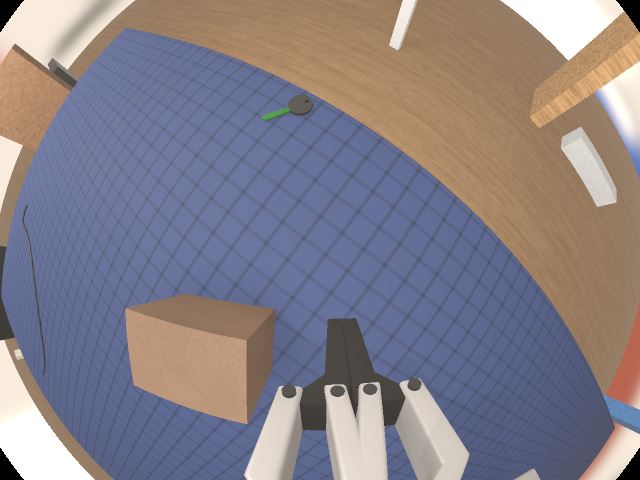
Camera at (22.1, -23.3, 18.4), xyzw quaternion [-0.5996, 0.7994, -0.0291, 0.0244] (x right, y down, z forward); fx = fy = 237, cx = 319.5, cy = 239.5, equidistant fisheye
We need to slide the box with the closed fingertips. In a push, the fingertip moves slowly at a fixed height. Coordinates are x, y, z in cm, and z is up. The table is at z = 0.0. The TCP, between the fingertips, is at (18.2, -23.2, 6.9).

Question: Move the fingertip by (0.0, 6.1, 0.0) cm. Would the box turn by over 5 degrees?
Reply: No

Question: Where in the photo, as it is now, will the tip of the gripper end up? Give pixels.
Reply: (230, 358)

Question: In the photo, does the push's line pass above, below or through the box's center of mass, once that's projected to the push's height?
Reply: Through it

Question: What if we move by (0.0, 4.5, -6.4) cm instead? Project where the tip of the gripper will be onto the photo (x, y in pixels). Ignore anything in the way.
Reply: (278, 321)

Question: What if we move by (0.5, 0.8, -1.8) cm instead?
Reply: (322, 318)
